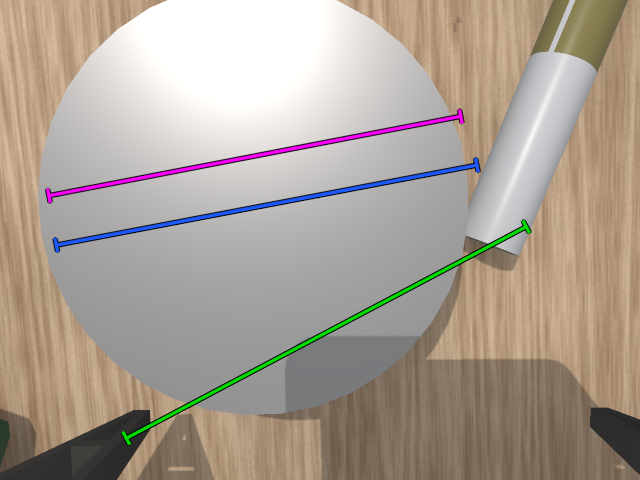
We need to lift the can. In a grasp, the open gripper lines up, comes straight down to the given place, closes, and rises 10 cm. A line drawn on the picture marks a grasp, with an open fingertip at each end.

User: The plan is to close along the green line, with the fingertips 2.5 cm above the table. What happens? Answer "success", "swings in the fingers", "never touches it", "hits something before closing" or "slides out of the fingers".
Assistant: slides out of the fingers
